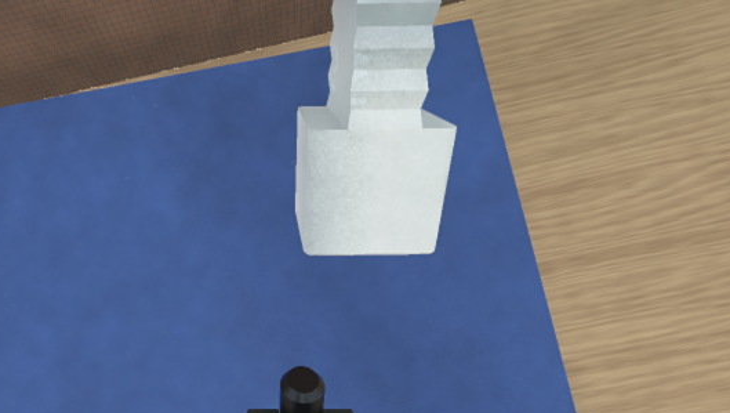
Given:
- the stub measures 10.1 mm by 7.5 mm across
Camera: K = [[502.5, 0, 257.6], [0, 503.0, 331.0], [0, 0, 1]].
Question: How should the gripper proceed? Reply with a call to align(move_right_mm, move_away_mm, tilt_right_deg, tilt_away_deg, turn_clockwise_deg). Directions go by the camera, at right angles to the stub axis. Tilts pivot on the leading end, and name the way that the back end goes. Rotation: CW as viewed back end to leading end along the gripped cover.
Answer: align(-6.7, -4.9, 0, 2, 0)

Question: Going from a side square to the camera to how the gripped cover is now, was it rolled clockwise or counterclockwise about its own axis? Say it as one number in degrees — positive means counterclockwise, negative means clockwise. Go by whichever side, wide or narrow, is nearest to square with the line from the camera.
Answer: 11
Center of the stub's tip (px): (302, 379)
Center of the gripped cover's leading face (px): (357, 229)
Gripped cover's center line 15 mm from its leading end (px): (367, 120)
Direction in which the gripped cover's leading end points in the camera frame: [0.01, 0.85, 0.52]
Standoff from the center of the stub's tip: 24.3 mm
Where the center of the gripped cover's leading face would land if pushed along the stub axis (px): (343, 366)
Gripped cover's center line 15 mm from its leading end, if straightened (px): (368, 120)
